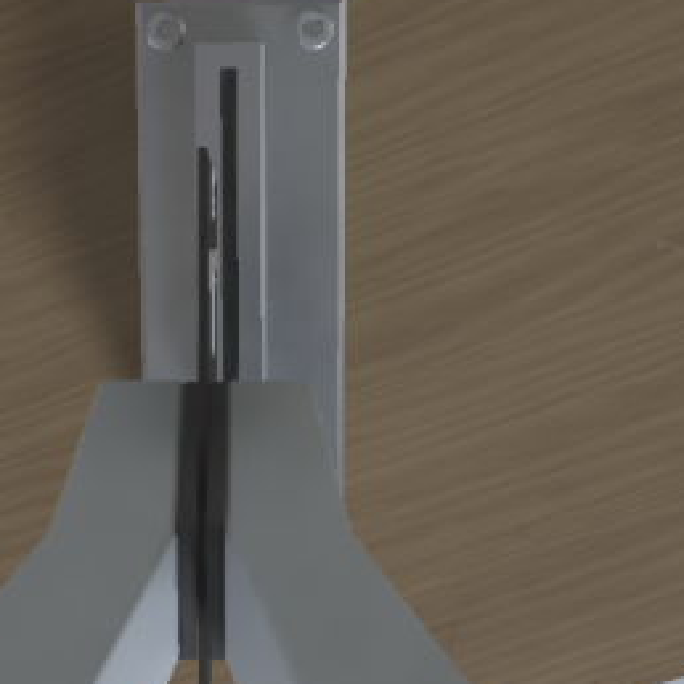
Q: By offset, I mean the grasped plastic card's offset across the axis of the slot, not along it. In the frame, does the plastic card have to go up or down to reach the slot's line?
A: It has to go up in the frame.
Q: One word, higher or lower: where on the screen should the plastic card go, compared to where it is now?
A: higher
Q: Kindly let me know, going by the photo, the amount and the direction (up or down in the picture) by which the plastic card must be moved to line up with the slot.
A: Up, 19.5 mm
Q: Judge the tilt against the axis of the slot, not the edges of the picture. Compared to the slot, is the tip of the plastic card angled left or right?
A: Left.
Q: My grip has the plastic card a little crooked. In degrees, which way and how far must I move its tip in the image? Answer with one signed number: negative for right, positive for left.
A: -3.5°
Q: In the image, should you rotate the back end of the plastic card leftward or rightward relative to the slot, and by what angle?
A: Leftward, 3.5°
